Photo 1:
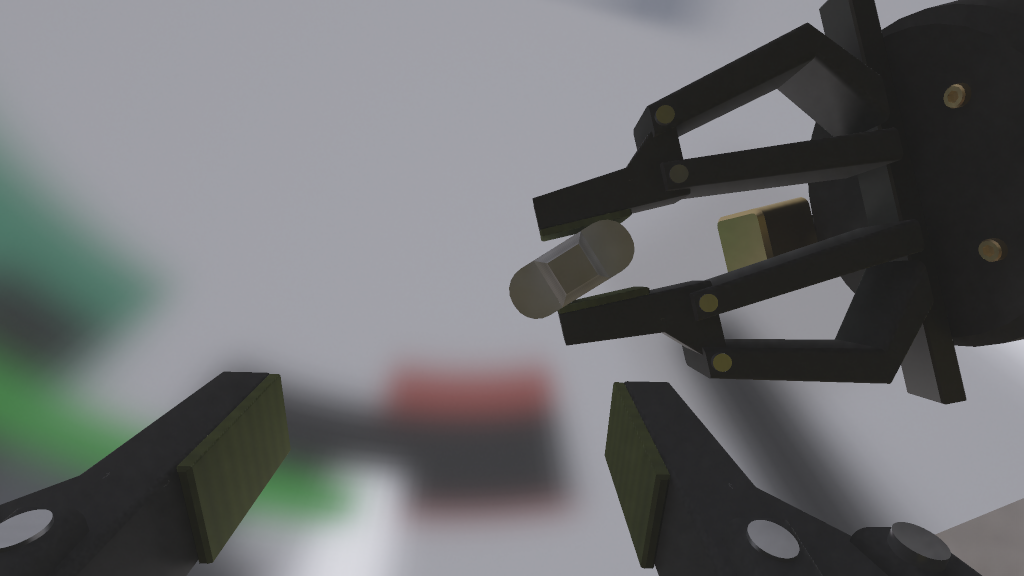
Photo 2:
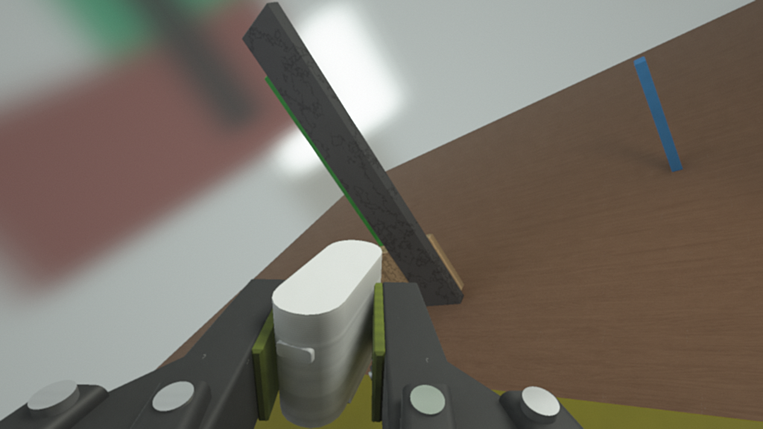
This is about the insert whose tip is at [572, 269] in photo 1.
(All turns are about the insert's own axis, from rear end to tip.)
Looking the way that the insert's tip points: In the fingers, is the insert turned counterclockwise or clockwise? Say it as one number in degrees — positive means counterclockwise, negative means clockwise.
-19.0
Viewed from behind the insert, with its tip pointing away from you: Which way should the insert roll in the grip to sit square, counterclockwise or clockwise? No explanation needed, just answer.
counterclockwise
